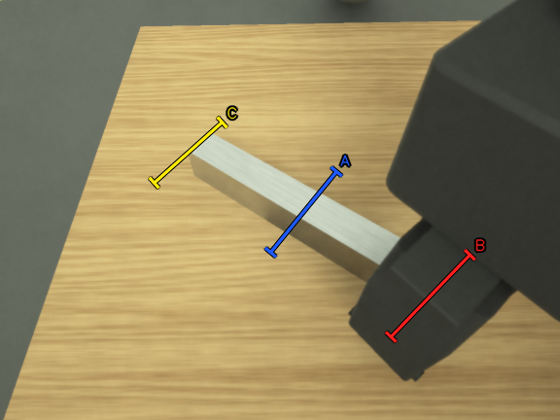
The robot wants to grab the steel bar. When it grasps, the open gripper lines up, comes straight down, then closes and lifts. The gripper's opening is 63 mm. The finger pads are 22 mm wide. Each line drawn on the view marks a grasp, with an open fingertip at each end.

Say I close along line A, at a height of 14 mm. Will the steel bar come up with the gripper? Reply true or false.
true
